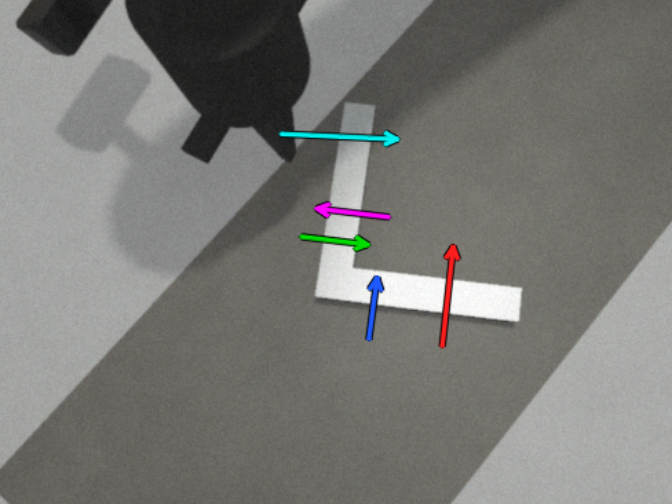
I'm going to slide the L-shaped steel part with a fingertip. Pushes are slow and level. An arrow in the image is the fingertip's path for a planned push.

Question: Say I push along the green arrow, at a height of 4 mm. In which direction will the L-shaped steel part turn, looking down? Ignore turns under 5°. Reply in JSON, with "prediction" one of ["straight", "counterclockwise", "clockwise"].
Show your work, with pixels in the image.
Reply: The push goes from (301, 236) to (367, 244).
In the image, it goes mostly right.
The center of mass is at (385, 242).
The push's line passes through the center of mass.
Pushing right, through the center of mass, slides it with almost no turn.
Answer: {"prediction": "straight"}
